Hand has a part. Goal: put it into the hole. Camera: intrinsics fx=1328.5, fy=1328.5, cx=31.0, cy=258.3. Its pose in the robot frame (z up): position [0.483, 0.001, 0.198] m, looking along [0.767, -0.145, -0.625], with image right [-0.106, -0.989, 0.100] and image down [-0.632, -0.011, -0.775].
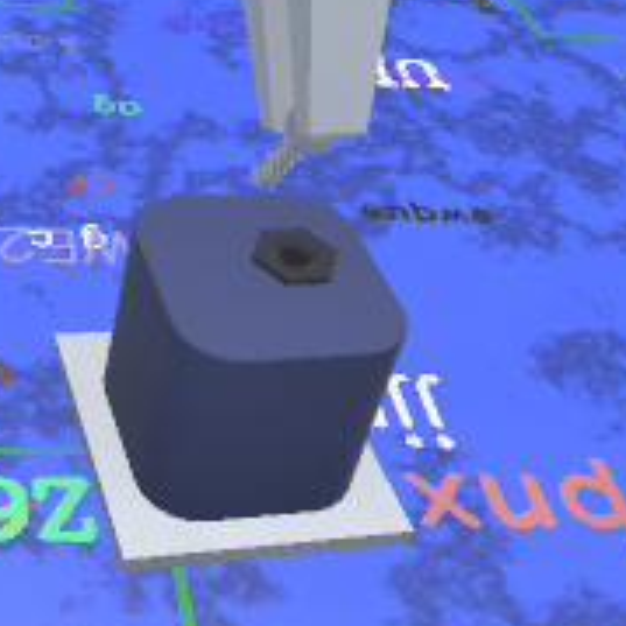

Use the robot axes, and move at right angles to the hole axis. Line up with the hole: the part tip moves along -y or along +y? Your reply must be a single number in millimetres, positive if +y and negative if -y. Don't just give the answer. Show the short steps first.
Move right ≈ 9.6 mm, along [-0.39, -0.92, 0.00]
Move farther from the camera ≈ -10.1 mm, along [0.92, -0.39, 0.00]
y: 9.6 × -0.92 + -10.1 × -0.39 = -4.9 mm
So: -4.9

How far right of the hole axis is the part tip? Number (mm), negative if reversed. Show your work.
Lower end at (263, 177), hole at (295, 253)
Gap along the axis ≈ 8.0 mm
Pushed straight in, it lands at (254, 210)
Its miss has a component of 50.8 px left
Scale that way ≈ 5.29 px/mm
Offset = 50.8 / 5.29 = 9.6 mm
So: -9.6

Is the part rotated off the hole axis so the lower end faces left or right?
left

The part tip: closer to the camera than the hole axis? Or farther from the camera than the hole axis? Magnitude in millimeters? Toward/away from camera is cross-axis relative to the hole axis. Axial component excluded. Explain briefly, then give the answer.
Lower end at (263, 177), hole at (295, 253)
Gap along the axis ≈ 8.0 mm
Pushed straight in, it lands at (254, 210)
Its miss has a component of 30.7 px farther from the camera
Scale that way ≈ 3.03 px/mm
Offset = 30.7 / 3.03 = 10.1 mm
So: 10.1 mm farther

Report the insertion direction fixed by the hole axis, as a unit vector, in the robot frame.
[0.00, 0.00, -1.00]

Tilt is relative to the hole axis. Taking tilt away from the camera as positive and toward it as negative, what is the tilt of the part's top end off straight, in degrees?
-28°

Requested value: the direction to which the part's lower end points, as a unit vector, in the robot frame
[0.52, 0.07, -0.85]

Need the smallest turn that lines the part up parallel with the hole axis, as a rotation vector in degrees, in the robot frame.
[-4, 31, 0]

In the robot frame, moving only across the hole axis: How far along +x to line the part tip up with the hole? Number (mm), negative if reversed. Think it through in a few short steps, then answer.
Move right ≈ 9.6 mm, along [-0.39, -0.92, 0.00]
Move farther from the camera ≈ -10.1 mm, along [0.92, -0.39, 0.00]
x: 9.6 × -0.39 + -10.1 × 0.92 = -13.0 mm
So: -13.0
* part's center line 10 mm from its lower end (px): (283, 156)
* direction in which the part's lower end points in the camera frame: [-0.21, 0.33, 0.92]
